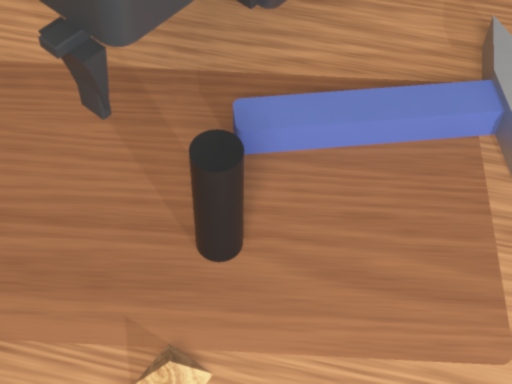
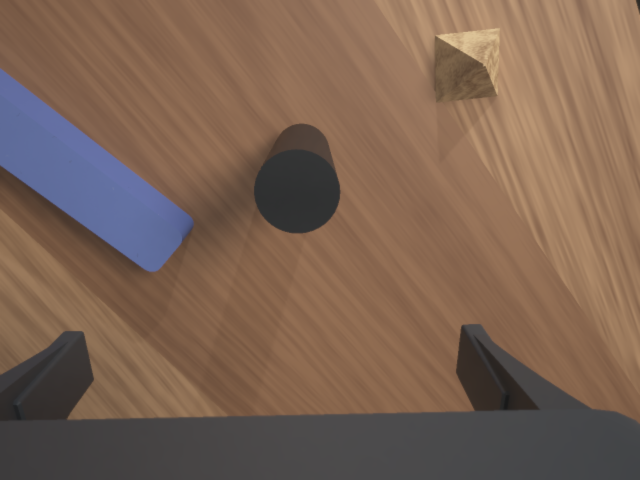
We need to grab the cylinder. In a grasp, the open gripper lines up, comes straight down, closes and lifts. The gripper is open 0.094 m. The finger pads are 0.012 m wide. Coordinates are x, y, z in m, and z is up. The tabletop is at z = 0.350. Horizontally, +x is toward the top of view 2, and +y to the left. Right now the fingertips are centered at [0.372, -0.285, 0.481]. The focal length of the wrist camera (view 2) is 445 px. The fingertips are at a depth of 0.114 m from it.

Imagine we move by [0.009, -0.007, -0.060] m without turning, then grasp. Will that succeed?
No

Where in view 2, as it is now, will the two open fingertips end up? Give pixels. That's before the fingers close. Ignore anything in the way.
[180, 240] and [430, 236]
